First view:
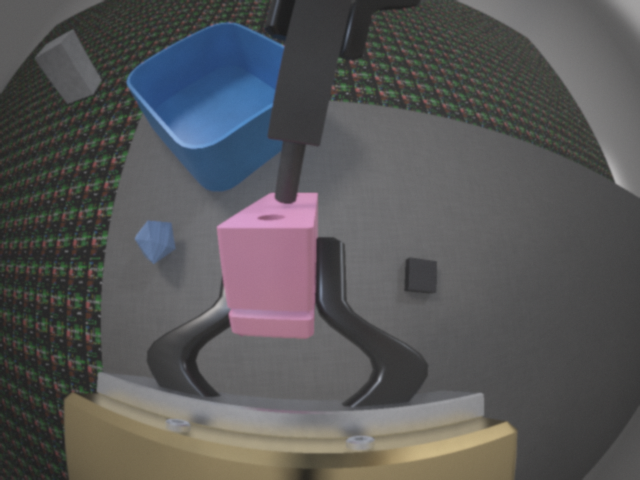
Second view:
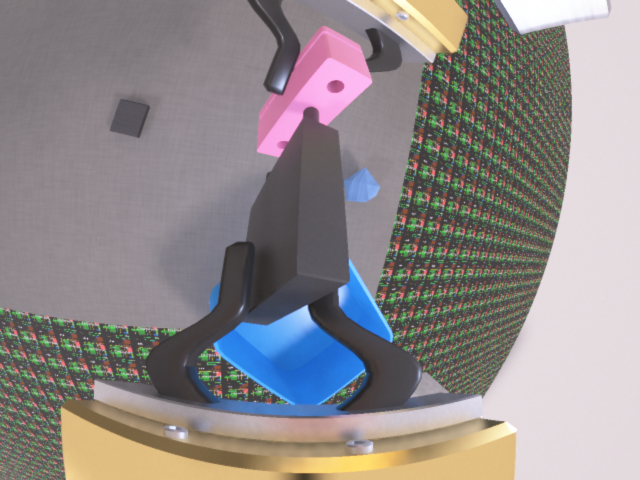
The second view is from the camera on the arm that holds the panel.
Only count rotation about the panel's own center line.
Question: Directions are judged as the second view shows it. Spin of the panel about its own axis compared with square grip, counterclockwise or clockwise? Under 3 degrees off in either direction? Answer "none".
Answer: clockwise
